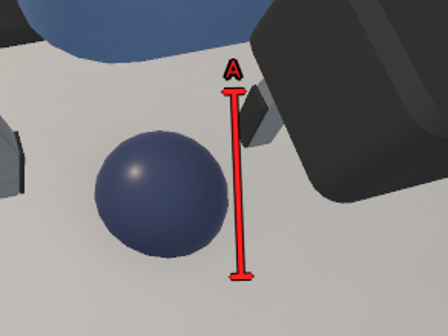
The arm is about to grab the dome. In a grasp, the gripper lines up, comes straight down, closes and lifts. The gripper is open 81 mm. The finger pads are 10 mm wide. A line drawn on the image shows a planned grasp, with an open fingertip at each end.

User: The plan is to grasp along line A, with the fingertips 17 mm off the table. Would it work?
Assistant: No.
